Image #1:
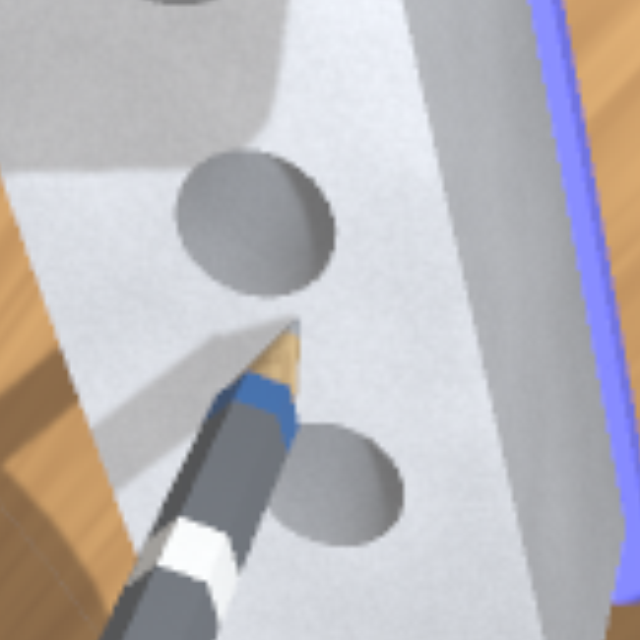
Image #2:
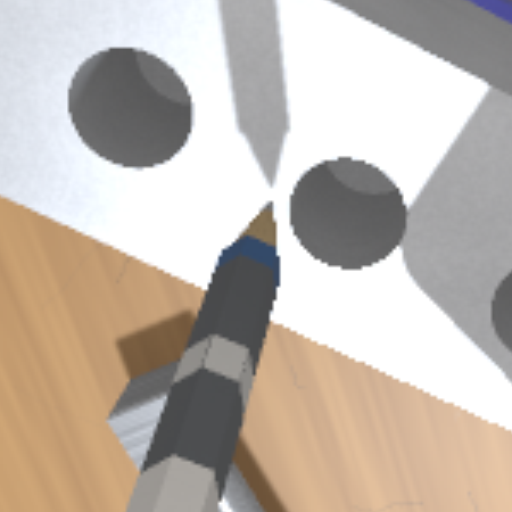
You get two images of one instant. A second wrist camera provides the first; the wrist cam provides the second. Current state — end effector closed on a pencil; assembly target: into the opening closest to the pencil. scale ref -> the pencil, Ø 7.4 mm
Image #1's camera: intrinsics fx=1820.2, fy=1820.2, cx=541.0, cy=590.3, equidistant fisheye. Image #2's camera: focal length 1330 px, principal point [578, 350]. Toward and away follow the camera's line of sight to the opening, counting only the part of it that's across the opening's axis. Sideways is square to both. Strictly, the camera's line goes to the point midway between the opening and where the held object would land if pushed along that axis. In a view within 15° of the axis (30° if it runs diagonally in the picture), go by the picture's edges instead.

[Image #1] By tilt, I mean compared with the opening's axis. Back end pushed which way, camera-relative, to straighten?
Away from the camera.

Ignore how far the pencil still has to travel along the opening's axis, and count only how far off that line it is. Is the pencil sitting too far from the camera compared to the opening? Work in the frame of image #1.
Yes

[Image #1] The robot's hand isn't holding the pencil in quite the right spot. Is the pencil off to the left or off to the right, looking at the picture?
It's off to the right.

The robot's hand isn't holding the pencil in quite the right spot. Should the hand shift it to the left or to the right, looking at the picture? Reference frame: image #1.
It should shift it to the left.
